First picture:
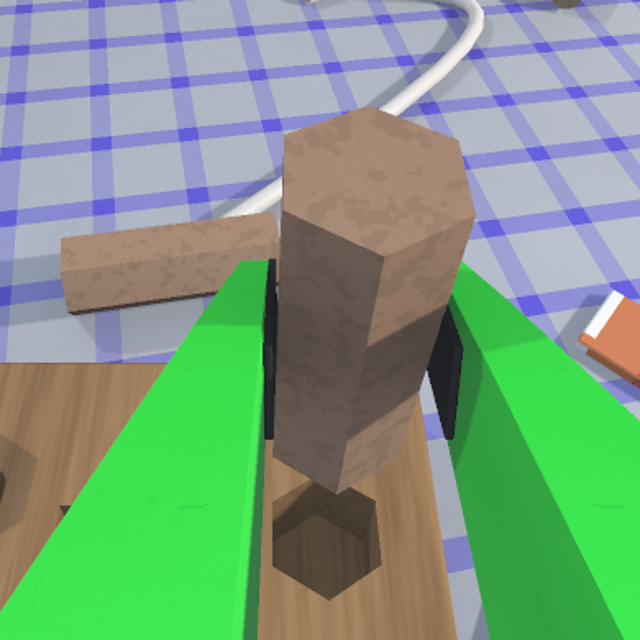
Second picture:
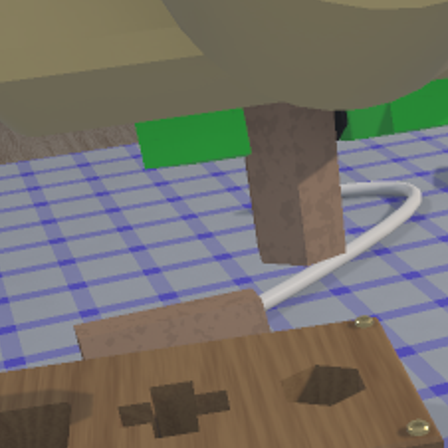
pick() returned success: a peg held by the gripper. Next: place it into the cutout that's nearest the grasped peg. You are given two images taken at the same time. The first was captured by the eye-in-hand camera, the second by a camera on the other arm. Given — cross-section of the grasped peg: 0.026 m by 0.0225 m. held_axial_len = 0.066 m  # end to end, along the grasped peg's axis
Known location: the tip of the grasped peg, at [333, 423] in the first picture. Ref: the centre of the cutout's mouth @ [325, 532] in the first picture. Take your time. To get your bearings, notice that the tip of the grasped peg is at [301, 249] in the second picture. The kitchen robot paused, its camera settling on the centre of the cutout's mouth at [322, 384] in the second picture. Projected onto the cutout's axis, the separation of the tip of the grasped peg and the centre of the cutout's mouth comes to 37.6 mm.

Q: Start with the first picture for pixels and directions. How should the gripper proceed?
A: Move the peg 2.1 mm right and 6.1 mm towards the camera. Then push it straight in.
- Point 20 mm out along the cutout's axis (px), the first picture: [332, 495]
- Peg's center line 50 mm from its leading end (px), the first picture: [362, 254]
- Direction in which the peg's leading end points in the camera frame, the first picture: [-0.04, 0.70, 0.71]
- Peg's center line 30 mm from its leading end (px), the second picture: [287, 131]
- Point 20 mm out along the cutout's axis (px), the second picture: [315, 319]
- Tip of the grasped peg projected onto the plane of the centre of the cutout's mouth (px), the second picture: [316, 375]
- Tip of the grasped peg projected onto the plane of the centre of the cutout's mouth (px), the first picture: [321, 502]
